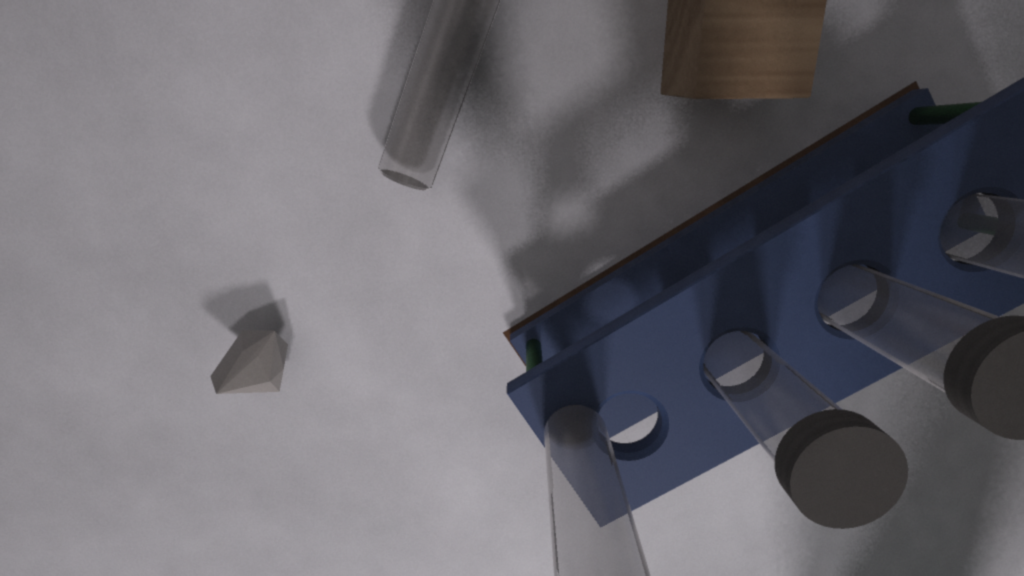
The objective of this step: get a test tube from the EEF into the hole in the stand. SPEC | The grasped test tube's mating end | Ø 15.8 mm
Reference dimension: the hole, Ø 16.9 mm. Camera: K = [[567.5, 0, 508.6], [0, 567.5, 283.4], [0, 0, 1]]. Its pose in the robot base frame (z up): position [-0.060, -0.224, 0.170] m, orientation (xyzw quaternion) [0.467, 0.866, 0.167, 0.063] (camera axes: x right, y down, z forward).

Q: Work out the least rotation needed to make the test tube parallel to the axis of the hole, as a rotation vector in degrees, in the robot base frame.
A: [-1, 1, 0]

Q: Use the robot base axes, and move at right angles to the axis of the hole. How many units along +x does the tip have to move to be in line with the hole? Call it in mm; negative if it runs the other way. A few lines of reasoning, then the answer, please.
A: Move right ≈ 13.8 mm, along [-0.77, 0.64, 0.04]
Move to the far side ≈ 3.1 mm, along [0.64, 0.76, 0.12]
x: 13.8 × -0.77 + 3.1 × 0.64 = -8.6 mm
Answer: -8.6

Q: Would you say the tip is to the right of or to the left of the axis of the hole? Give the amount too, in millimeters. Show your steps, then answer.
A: Tip at [575, 432], hole at [630, 426]
Gap along the axis ≈ 1.8 mm
Pushed straight in, it lands at [574, 428]
Its miss has a component of 54.2 px left
Scale that way ≈ 3.92 px/mm
Offset = 54.2 / 3.92 = 13.8 mm
Answer: left, 13.8 mm

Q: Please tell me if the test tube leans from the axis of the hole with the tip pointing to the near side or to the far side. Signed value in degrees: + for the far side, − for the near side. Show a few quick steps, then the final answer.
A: If it were straight, the test tube would be seen about 29° from end-on
It's seen about 28° from end-on
Its rear end leans 29 - 28 = 1° to the near side, so its tip points to the far side
Answer: 1

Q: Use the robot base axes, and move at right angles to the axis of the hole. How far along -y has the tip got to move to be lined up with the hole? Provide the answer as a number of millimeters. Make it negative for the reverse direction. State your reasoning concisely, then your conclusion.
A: Move right ≈ 13.8 mm, along [-0.77, 0.64, 0.04]
Move to the far side ≈ 3.1 mm, along [0.64, 0.76, 0.12]
y: 13.8 × 0.64 + 3.1 × 0.76 = 11.2 mm
Answer: -11.2

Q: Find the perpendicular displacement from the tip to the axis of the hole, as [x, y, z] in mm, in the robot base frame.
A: [-8.6, 11.2, 0.9]
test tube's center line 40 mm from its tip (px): [594, 535]
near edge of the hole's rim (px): [622, 396]
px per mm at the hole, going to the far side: 3.5
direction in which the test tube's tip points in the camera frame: [0.03, -0.22, 0.97]
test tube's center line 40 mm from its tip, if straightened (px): [594, 539]
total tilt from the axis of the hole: 1°
